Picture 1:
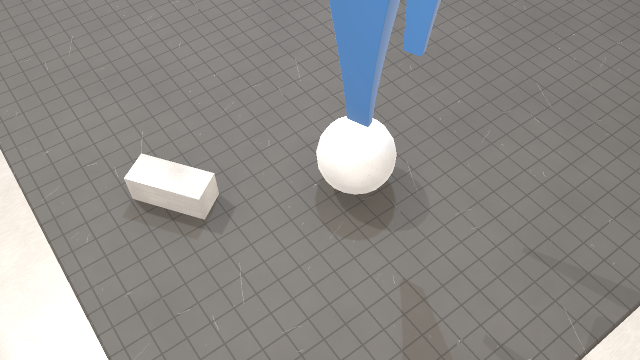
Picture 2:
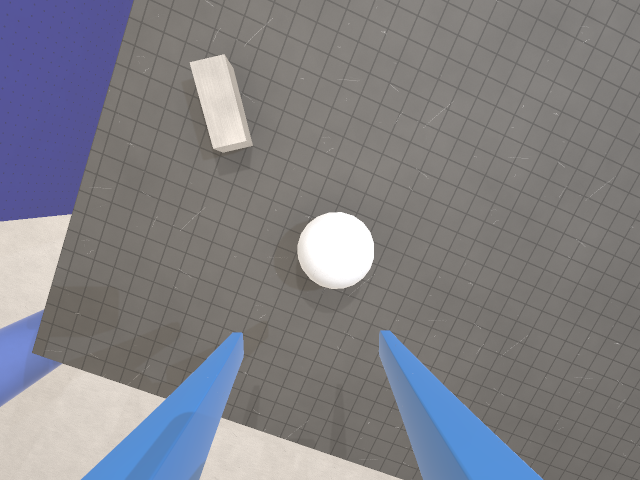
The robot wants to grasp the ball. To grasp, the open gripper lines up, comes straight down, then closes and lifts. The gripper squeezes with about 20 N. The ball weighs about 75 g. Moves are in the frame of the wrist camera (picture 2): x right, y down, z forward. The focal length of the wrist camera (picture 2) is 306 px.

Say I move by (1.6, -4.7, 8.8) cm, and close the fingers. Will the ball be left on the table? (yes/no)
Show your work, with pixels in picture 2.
Open fingertips: (292, 246) and (378, 245)
Their height above the table: 3.7 cm
Way in: clear.
The fingers overlap it by 2.5 cm from their tips.
Width at the pads: 5.9 cm
Once gripped, the pads press on it about 10° from head-on.
Weight: about 75 g
Center of mass: (335, 250), 0.5 cm horizontally from the middle of where it's gripped
The pads can hold that.
Answer: no

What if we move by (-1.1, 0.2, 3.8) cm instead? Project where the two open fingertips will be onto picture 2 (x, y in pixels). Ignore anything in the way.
(241, 326) and (350, 324)

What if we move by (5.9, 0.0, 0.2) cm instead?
(360, 342) and (493, 340)

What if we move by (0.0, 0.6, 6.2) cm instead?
(265, 322) and (362, 321)

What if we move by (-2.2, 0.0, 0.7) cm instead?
(203, 339) and (333, 337)
